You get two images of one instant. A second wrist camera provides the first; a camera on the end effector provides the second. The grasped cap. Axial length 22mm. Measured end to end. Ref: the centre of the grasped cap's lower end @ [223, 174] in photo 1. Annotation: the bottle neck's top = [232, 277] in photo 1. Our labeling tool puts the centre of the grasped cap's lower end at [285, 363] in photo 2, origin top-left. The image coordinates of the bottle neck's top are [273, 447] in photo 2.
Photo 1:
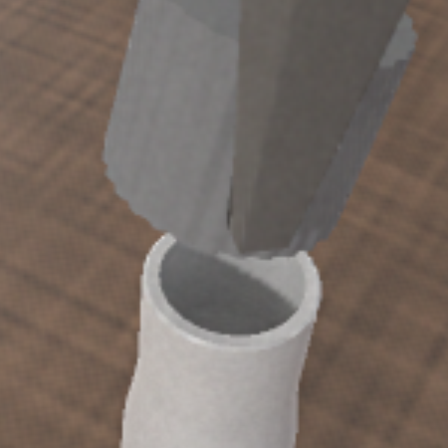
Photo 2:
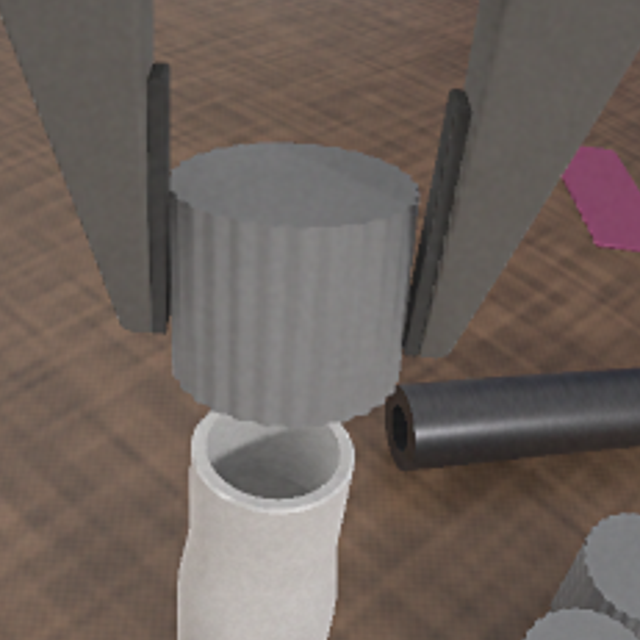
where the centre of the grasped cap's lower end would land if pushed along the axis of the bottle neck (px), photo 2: [274, 463]
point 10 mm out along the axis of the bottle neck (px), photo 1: [241, 216]
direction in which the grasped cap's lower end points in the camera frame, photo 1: [-0.19, 0.62, 0.76]
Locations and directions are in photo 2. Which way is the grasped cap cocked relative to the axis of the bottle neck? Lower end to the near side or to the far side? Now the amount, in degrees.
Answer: 11 degrees to the near side
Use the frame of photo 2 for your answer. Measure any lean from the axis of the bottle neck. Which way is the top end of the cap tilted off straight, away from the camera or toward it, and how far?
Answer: Away from the camera, 11 degrees
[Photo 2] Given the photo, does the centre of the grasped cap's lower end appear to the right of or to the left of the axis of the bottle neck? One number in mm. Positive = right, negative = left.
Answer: 0
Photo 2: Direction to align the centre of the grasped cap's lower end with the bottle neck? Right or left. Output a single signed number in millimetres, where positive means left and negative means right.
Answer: 0
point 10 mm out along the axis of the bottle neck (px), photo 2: [279, 390]
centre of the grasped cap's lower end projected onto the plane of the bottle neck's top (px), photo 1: [210, 282]
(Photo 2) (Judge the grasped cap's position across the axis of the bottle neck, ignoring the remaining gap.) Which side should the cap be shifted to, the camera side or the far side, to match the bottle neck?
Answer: The far side, 3 mm.
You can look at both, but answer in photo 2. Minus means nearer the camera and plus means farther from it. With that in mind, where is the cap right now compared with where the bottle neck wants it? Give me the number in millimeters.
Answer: -3 mm
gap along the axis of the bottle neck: 17 mm
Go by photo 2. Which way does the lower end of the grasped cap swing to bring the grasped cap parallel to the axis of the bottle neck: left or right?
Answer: left
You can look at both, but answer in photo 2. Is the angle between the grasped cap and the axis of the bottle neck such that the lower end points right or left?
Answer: right
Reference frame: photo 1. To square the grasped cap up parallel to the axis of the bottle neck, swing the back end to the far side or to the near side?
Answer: near side
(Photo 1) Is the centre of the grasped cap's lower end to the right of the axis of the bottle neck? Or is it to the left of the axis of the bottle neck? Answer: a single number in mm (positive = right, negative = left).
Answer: -2
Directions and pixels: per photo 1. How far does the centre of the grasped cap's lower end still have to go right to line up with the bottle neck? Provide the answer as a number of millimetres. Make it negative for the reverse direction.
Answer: 2
